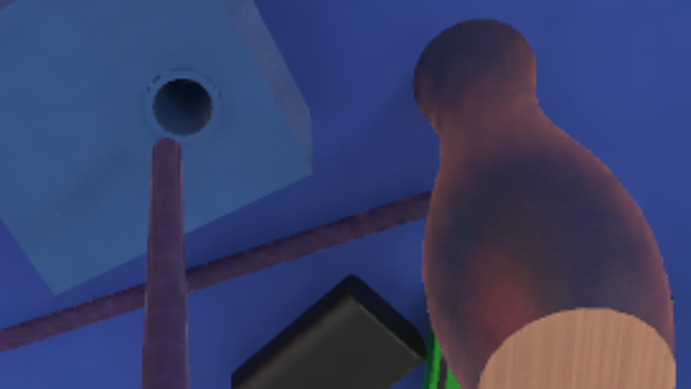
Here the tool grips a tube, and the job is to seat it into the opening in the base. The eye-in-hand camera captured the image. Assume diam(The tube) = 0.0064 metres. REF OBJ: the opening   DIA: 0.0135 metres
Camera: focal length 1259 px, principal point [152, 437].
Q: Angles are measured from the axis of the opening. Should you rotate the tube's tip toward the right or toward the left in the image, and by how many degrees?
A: Toward the right, 2.3°
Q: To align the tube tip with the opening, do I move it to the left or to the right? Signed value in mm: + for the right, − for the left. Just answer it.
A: 2.0
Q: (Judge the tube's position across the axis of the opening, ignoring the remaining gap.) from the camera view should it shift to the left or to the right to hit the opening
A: to the right
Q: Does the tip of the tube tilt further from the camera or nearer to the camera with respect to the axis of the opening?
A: further
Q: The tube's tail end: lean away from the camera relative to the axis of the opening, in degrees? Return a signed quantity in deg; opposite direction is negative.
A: -10.1
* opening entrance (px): [182, 107]
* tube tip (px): [166, 152]
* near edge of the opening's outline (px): [187, 79]
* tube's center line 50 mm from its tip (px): [166, 230]
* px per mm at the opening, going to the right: 4.5
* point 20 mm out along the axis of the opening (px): [177, 145]
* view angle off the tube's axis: 15.4 deg
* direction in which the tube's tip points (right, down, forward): [0.01, -0.47, 0.88]
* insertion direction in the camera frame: [0.08, -0.61, 0.79]
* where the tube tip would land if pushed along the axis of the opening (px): [173, 109]
